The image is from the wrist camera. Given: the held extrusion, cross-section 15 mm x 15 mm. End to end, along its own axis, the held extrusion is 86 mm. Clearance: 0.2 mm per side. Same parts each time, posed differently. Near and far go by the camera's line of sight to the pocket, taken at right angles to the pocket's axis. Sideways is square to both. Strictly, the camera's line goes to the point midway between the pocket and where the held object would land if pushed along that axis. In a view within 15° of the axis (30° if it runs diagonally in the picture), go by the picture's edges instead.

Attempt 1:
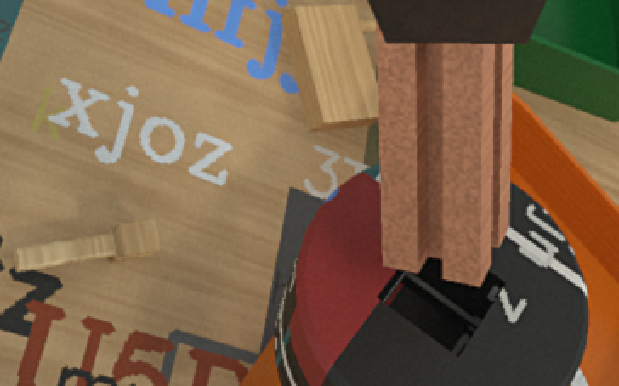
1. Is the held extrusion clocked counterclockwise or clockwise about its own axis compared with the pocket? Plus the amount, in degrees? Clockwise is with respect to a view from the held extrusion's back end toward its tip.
9° counterclockwise
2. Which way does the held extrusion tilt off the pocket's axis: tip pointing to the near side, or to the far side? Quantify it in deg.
18° to the near side
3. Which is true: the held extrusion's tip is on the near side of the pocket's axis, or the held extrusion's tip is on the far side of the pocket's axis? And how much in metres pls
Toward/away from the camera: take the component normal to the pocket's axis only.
0.000 m
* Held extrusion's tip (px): [447, 245]
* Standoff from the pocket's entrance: 0.011 m

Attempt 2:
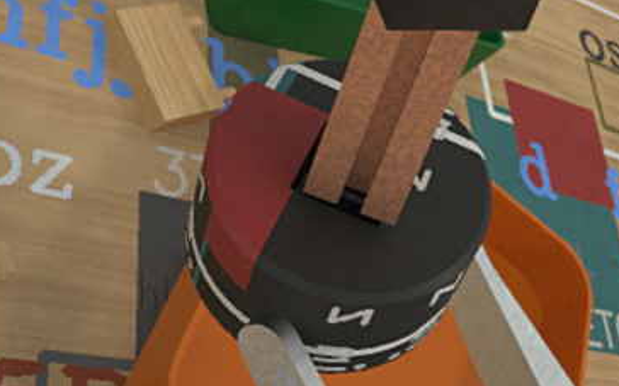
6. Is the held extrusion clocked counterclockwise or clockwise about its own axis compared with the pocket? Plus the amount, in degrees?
4° counterclockwise
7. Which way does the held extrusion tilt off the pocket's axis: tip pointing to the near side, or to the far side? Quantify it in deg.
6° to the near side
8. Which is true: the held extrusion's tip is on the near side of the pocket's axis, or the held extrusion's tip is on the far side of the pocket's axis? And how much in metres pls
0.002 m to the near side
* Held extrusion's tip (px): [360, 174]
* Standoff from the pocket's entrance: 0.003 m

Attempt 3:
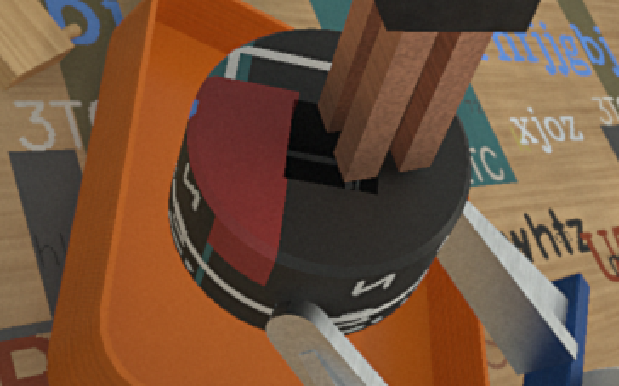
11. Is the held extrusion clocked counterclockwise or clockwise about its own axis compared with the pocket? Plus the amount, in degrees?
22° counterclockwise
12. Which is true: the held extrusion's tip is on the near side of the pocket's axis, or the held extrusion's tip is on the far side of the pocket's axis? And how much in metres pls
0.004 m to the far side
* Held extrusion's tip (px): [373, 135]
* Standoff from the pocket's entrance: 0.002 m

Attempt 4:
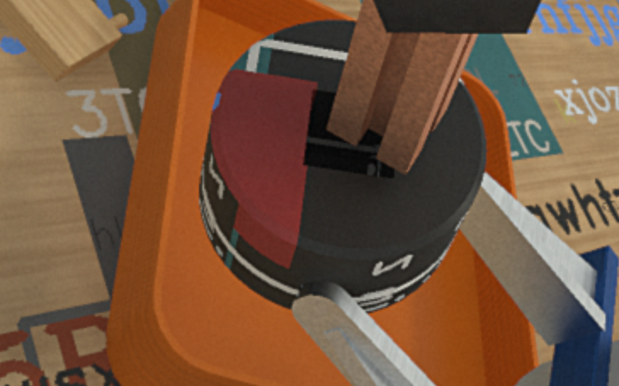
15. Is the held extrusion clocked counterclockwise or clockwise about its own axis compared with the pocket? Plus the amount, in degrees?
25° clockwise
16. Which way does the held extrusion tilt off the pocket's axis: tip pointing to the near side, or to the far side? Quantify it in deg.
2° to the far side
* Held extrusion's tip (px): [387, 119]
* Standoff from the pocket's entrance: 0.006 m

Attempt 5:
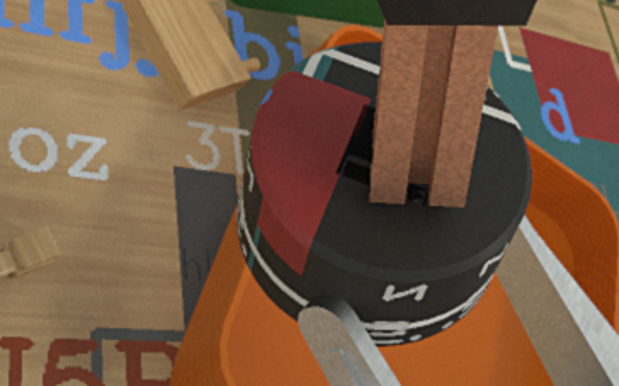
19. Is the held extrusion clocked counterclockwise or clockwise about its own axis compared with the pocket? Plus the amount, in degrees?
14° counterclockwise
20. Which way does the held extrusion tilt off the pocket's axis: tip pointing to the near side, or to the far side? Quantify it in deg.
2° to the near side
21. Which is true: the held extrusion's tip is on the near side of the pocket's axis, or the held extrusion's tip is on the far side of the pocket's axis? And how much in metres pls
0.003 m to the near side
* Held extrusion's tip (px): [417, 167]
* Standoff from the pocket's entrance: 0.003 m

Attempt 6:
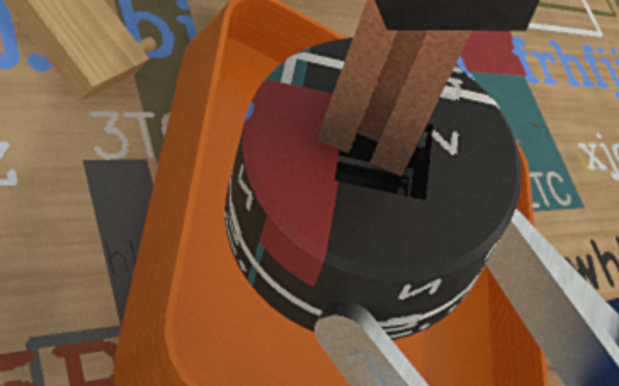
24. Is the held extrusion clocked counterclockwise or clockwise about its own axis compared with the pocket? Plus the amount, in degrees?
12° clockwise
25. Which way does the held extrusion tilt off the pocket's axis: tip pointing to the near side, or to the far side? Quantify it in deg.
3° to the far side
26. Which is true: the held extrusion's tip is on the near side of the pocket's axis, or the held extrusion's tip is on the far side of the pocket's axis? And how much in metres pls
0.003 m to the far side
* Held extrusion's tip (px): [374, 122]
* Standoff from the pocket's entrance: 0.003 m

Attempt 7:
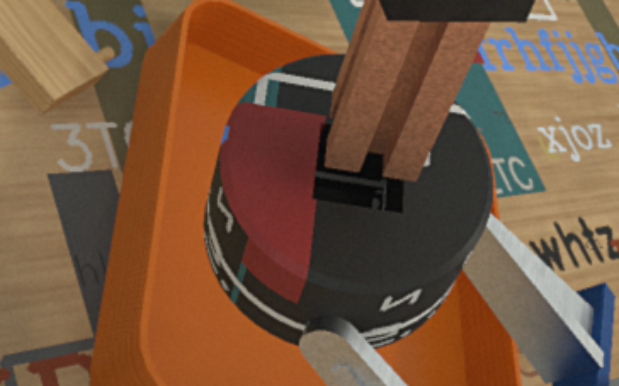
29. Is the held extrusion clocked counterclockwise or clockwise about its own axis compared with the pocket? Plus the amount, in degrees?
0°
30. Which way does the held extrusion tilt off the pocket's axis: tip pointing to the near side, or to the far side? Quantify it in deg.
0°
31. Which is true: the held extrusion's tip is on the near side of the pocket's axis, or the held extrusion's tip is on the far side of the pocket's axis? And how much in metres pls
0.000 m
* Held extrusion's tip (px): [373, 135]
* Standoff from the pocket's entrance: 0.010 m

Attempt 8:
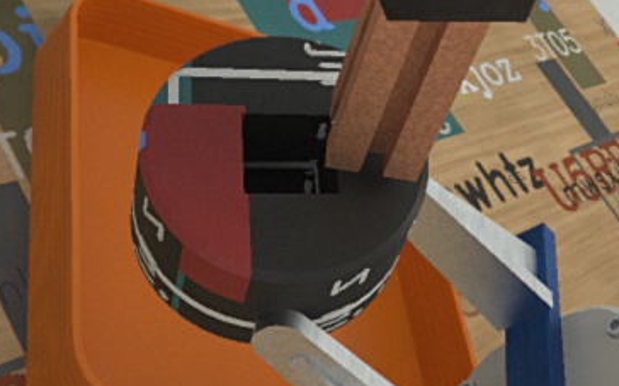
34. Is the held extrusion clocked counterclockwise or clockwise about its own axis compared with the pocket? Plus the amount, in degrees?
10° clockwise
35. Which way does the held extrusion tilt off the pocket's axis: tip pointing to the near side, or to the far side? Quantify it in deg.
0°
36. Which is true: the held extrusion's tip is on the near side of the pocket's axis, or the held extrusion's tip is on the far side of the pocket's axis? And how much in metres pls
0.005 m to the far side
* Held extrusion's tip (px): [373, 135]
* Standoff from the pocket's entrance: 0.005 m
